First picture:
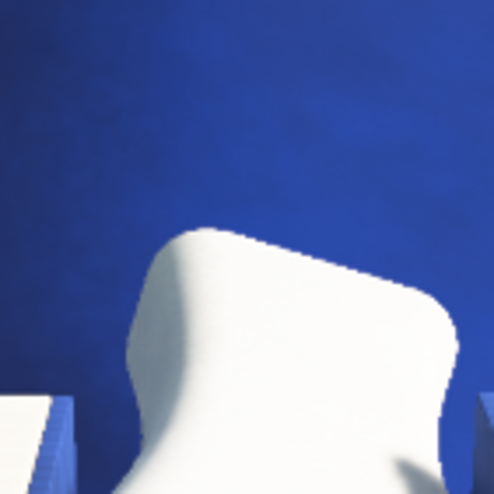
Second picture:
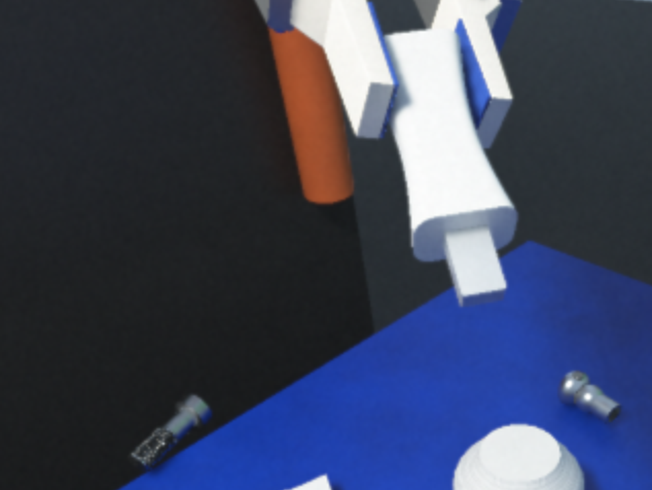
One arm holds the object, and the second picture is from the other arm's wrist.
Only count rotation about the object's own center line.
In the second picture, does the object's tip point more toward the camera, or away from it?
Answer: Toward
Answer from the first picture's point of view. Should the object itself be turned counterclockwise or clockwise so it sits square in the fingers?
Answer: Counterclockwise
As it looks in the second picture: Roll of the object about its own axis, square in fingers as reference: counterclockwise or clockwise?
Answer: Counterclockwise
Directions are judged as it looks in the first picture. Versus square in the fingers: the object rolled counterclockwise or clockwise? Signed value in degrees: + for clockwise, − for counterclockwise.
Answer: 17
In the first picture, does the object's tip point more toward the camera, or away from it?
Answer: Away
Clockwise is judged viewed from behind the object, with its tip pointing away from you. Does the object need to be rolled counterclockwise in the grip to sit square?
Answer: Yes
